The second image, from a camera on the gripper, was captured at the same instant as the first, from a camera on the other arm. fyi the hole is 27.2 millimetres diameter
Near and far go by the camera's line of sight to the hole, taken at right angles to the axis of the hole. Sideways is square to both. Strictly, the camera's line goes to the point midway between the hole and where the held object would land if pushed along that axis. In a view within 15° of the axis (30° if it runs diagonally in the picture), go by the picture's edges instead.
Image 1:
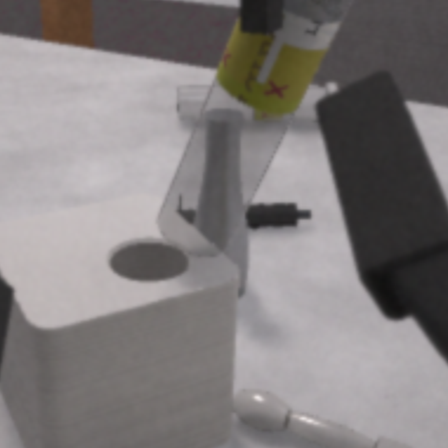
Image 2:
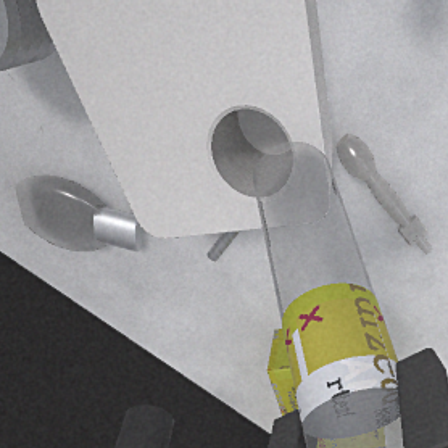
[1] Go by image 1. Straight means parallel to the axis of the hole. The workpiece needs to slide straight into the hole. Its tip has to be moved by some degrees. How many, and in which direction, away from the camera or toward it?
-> 11.8 degrees, toward the camera.
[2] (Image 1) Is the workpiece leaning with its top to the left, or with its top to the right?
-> Top to the right
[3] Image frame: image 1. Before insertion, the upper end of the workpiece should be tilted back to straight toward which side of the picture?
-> Left
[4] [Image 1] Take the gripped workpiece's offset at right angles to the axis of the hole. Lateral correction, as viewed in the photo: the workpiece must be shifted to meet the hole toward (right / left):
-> Left
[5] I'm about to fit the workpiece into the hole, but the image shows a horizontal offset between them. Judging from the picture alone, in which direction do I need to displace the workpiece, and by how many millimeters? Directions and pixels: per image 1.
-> Left, 14.7 mm.
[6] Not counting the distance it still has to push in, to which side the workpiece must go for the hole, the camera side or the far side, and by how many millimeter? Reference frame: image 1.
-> To the camera side, 1.6 mm.
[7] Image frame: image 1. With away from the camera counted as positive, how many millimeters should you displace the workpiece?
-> -1.6 mm
